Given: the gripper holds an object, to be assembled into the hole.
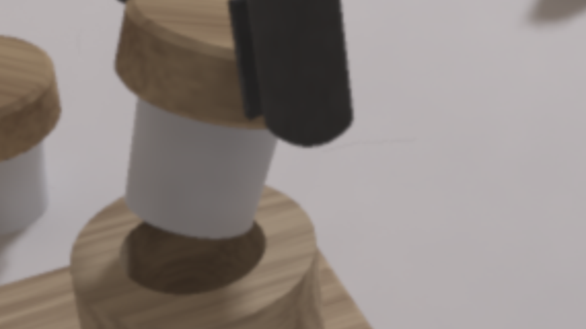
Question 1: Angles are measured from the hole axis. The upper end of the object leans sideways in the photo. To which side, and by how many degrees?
Right, 18°
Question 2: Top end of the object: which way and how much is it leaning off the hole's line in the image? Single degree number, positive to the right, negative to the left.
18°
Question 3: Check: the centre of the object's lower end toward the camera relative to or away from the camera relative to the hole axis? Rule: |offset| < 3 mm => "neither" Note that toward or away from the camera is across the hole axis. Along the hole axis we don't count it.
neither
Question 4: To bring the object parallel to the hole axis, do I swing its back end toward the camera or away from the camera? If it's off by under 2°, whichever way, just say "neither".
toward
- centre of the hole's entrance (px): (192, 248)
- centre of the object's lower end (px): (188, 209)
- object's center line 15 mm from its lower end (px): (213, 95)
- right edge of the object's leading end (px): (252, 219)
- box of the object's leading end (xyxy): [124, 182, 252, 238]
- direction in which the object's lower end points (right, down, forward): [-0.21, 0.90, 0.37]
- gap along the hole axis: 5.8 mm
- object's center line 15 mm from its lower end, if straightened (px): (174, 106)
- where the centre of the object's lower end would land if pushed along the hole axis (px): (194, 247)
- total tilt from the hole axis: 22°
